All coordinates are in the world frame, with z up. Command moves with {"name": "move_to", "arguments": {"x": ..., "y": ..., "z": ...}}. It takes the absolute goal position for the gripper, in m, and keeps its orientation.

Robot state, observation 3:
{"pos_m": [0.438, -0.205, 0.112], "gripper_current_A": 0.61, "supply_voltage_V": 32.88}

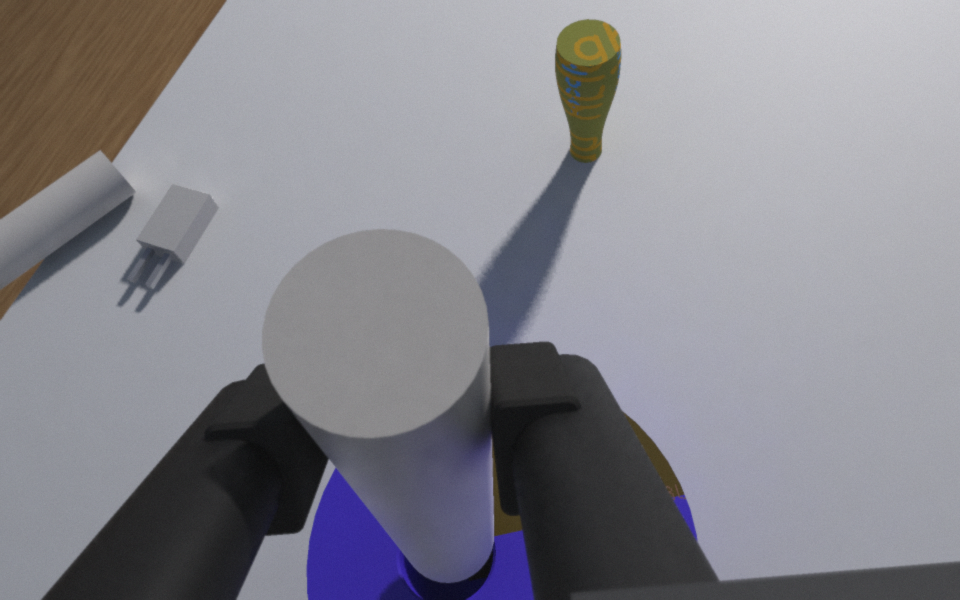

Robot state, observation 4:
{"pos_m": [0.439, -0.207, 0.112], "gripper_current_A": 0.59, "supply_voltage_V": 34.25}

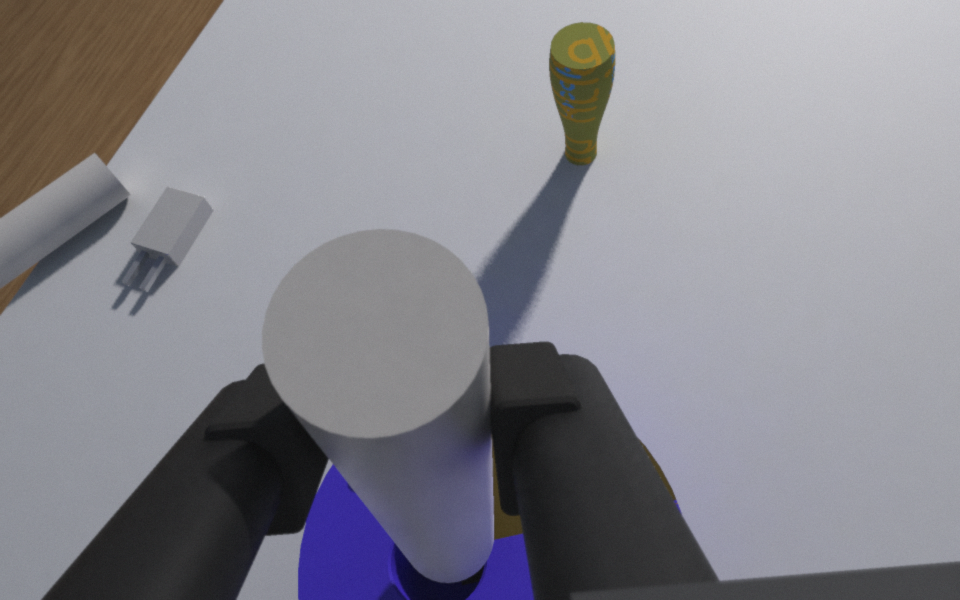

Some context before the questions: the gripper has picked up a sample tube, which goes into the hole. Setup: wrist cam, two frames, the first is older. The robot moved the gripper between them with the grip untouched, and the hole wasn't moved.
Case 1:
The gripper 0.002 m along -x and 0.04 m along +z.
{"name": "move_to", "arguments": {"x": 0.437, "y": -0.207, "z": 0.152}}
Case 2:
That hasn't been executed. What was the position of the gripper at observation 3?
[0.438, -0.205, 0.112]
